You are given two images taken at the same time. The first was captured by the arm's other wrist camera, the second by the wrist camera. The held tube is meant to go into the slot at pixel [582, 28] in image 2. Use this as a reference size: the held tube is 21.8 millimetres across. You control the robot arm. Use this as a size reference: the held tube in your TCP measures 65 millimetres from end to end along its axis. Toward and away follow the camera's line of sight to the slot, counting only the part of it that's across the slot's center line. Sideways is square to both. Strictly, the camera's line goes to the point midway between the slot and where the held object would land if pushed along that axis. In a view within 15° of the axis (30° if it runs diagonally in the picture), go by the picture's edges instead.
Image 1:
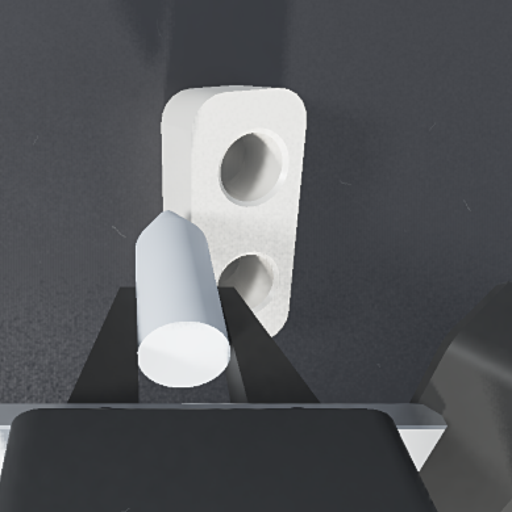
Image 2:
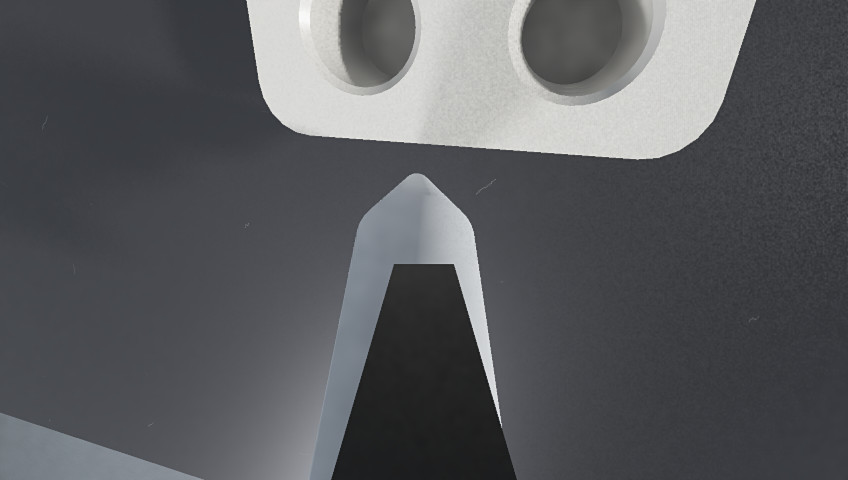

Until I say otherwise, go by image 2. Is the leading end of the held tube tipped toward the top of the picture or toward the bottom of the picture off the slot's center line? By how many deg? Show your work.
Leading end at x=416, y=183
20 mm back along its center line: x=415, y=244
If it were straight, that would be at x=387, y=217
The difference has a component of 26.8 px toward the bottom of the picture
At about 5.01 px/mm, that's 26.8 / 5.01 = 5.3 mm
Its tail end leans asin(5.3 / 20) = 15° that way, so its leading end points toward the top of the picture
So: Up, 15 degrees

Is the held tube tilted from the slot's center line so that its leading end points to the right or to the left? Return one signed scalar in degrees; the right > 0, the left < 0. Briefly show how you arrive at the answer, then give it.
Leading end at x=416, y=183
20 mm back along its center line: x=415, y=244
If it were straight, that would be at x=387, y=217
The difference has a component of 25.0 px to the right
At about 5.3 px/mm, that's 25.0 / 5.3 = 4.7 mm
Its tail end leans asin(4.7 / 20) = 14° that way, so its leading end points to the left
So: -14

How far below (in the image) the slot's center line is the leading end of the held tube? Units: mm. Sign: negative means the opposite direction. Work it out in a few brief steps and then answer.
Leading end at x=416, y=183, slot at x=582, y=28
Gap along the axis ≈ 1.1 mm
Pushed straight in, it lands at x=418, y=182
Its miss has a component of 157.2 px toward the bottom of the picture
Scale that way ≈ 5.19 px/mm
Offset = 157.2 / 5.19 = 30.3 mm
So: +30.3
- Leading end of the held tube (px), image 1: x=167, y=217
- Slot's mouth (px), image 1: x=247, y=285
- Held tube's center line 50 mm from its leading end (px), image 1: x=179, y=315
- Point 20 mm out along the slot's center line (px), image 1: x=274, y=306
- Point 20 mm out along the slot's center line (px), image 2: x=598, y=22
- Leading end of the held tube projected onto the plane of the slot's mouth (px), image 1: x=166, y=216
